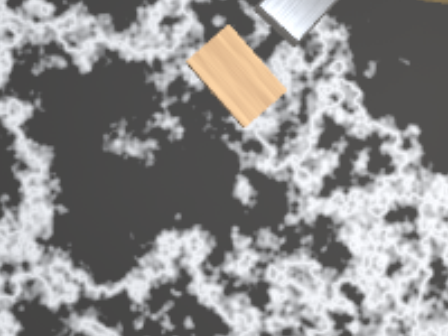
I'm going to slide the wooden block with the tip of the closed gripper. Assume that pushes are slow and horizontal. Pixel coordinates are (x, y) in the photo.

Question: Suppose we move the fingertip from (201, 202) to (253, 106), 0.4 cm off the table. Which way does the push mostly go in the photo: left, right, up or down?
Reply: up

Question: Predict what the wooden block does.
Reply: It slides, and turns counterclockwise by about 35° (seen from above).
